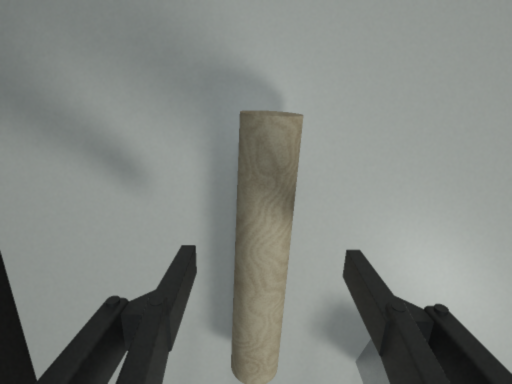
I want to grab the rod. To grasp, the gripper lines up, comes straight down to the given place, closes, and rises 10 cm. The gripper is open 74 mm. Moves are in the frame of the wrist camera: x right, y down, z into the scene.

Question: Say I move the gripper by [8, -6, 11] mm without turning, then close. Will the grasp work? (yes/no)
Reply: no

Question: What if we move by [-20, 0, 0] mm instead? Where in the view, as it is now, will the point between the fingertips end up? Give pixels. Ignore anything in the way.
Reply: [230, 261]

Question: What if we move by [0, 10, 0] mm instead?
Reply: [270, 281]

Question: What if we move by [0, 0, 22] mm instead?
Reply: [268, 252]

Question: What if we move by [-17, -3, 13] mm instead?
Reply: [237, 250]
